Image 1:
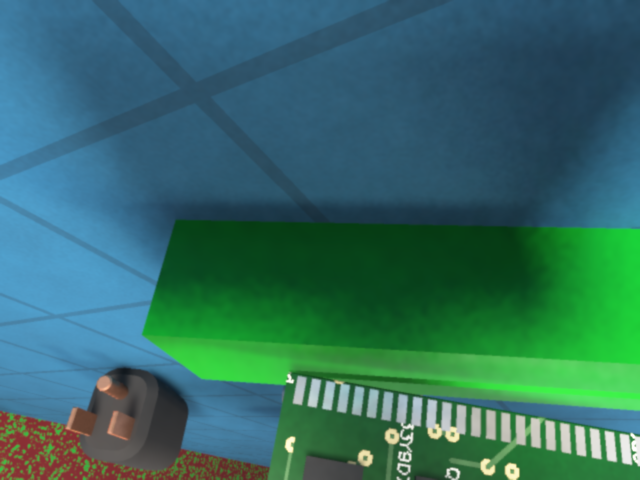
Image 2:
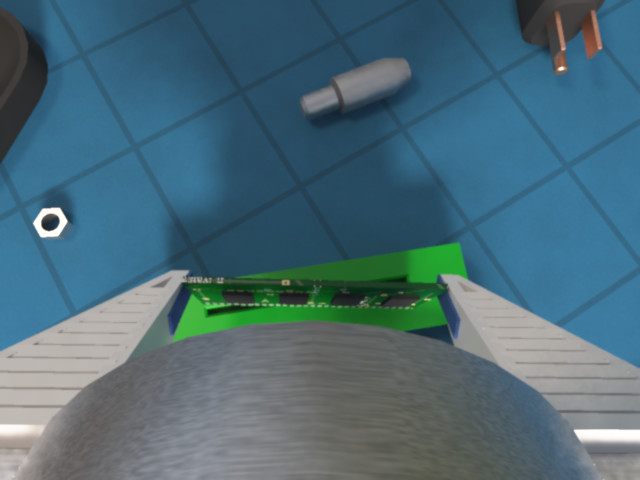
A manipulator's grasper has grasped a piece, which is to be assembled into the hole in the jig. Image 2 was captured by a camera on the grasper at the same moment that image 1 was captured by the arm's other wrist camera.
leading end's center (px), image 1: (509, 411)
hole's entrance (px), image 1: (501, 387)
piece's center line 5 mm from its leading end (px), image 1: (509, 451)
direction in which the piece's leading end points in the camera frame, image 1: [0.16, -0.88, 0.44]
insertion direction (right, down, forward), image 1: [0.10, -0.86, 0.49]
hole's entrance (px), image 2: (308, 295)
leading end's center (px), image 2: (309, 304)
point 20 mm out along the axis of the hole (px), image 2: (307, 287)
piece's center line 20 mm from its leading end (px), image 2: (314, 292)
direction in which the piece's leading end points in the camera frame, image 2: [-0.09, 0.28, 0.95]
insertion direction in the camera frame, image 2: [-0.03, 0.23, 0.97]
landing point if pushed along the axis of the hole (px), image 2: (309, 305)
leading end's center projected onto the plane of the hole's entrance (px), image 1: (506, 382)
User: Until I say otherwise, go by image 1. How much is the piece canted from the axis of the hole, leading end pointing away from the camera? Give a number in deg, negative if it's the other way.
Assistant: -1.7
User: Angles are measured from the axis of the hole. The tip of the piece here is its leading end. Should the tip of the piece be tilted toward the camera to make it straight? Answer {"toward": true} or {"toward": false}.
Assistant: {"toward": false}
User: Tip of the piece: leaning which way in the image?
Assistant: Right
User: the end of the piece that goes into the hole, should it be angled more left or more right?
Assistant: left
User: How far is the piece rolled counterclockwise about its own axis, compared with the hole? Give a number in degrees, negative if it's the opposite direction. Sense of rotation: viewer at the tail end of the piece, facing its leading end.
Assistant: -9.9
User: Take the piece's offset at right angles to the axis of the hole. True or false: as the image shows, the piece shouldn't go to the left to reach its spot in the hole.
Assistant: False
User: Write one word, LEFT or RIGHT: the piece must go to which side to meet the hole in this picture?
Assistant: LEFT
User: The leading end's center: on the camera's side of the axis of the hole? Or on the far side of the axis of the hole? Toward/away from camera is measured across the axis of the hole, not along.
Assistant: camera's side
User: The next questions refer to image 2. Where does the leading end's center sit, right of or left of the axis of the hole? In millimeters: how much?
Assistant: 0.4 mm right
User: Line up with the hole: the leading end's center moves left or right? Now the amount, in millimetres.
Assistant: 0.4 mm left
